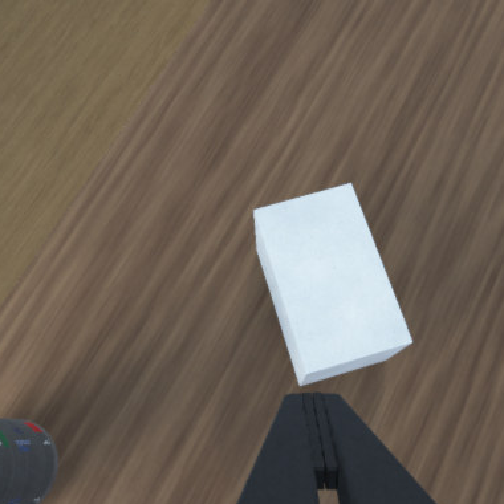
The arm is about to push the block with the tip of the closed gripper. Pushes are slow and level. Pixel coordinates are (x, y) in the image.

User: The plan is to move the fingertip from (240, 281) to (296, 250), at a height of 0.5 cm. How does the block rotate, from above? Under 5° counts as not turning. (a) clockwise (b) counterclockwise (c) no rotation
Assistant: a
